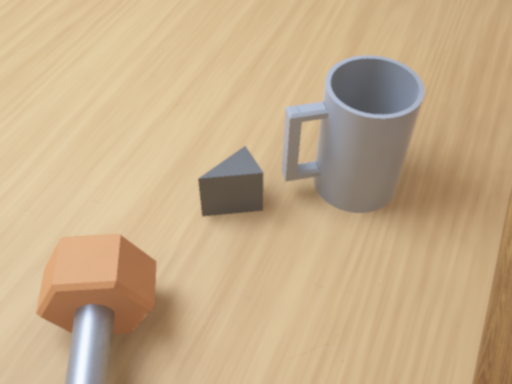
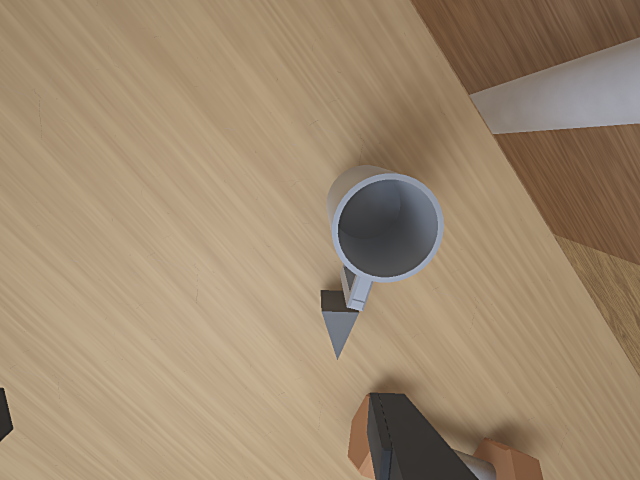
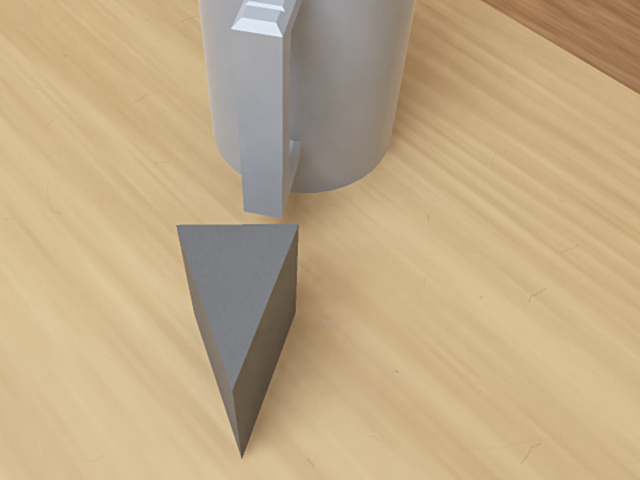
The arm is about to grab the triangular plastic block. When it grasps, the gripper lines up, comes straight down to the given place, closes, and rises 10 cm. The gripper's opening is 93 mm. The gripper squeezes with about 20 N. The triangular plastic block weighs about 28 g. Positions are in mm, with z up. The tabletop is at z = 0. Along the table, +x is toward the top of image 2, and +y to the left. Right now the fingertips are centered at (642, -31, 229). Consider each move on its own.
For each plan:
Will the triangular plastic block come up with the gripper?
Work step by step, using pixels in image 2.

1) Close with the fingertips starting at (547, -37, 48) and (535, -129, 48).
Open fingertips: (283, 347) and (392, 360)
Their height above the table: 48 mm
Way in: clear.
Between the pads: nothing. They close 3 mm short of it.
Answer: No

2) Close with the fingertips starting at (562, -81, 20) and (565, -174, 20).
Open fingertips: (335, 315) and (437, 311)
Their height above the table: 20 mm
Way in: a finger hits the triangular plastic block at (334, 335).
Answer: No

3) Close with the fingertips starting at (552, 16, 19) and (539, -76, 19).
Open fingertips: (227, 326) and (329, 338)
Their height above the table: 19 mm
Way in: a finger hits the triangular plastic block at (333, 348).
Answer: No
